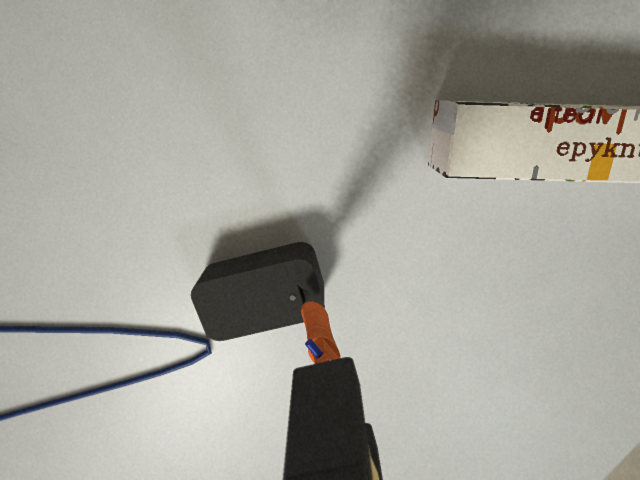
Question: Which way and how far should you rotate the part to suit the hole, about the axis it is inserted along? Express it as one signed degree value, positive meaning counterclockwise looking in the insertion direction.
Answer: -21°
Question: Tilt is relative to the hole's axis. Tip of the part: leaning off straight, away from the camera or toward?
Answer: Away
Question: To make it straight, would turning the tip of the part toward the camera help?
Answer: Yes
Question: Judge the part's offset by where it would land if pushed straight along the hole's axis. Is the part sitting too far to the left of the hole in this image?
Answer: No
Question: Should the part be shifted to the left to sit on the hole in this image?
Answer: Yes
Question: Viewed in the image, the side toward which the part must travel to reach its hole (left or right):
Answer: Left
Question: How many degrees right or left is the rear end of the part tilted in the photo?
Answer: 7° right.
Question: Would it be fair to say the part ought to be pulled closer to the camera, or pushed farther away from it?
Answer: pushed
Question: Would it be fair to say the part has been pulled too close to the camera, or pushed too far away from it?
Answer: pulled
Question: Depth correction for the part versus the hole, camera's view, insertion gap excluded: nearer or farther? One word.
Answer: farther
